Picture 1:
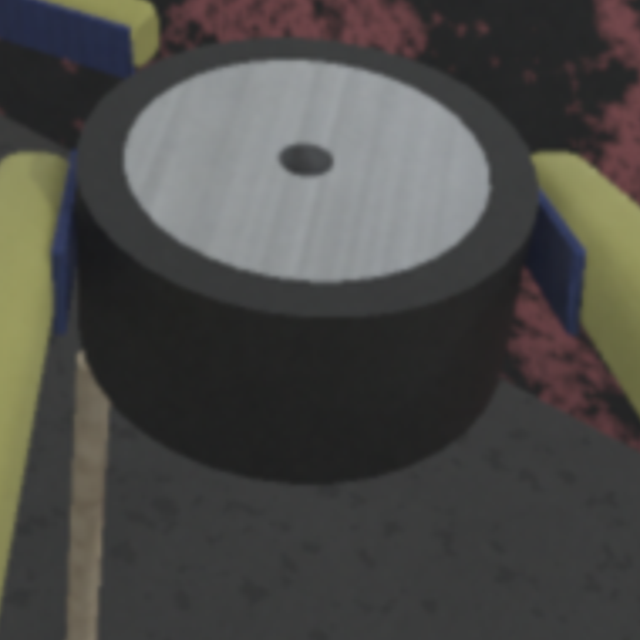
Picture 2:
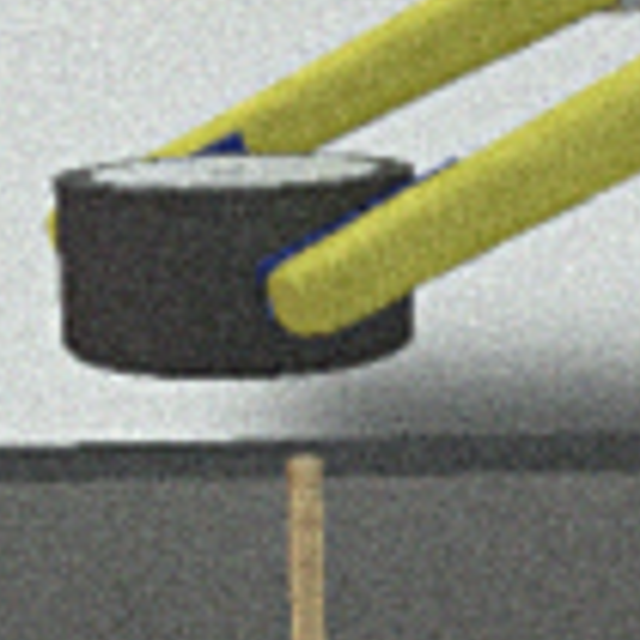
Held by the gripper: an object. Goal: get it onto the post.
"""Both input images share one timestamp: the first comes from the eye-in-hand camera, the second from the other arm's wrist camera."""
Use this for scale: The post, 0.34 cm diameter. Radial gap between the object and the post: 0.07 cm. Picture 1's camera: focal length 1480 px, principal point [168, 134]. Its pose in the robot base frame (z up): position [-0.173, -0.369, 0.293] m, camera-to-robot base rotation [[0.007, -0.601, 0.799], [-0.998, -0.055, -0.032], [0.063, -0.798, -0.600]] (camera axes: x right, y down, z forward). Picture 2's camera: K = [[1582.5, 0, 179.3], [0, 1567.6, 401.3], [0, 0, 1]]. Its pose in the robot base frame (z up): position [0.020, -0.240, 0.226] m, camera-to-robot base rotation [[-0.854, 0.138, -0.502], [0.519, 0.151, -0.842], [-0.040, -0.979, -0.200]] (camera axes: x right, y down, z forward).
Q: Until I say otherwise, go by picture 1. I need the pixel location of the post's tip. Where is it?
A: [94, 357]

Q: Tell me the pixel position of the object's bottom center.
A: [289, 326]

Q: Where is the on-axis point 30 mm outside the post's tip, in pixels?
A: [105, 111]

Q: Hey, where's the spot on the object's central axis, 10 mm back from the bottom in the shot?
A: [297, 243]

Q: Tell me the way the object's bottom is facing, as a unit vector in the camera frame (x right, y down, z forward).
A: [-0.03, 0.81, 0.59]

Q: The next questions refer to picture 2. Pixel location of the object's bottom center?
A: [237, 342]

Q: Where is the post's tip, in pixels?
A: [303, 459]

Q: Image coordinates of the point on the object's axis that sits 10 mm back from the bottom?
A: [235, 254]

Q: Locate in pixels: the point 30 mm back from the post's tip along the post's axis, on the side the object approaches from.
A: [296, 164]

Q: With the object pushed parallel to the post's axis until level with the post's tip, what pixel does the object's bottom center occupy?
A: [240, 425]

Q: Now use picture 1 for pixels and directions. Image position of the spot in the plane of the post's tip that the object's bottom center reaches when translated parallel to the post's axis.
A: [278, 397]

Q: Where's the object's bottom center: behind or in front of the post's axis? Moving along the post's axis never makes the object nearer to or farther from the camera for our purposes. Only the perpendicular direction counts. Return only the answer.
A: In front

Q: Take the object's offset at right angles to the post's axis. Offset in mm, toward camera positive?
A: 2.8 mm

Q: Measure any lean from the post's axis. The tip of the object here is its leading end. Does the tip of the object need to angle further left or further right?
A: Further left

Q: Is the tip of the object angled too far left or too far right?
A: Too far right

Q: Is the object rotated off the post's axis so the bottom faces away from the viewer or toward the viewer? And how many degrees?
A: Toward, 1 degree
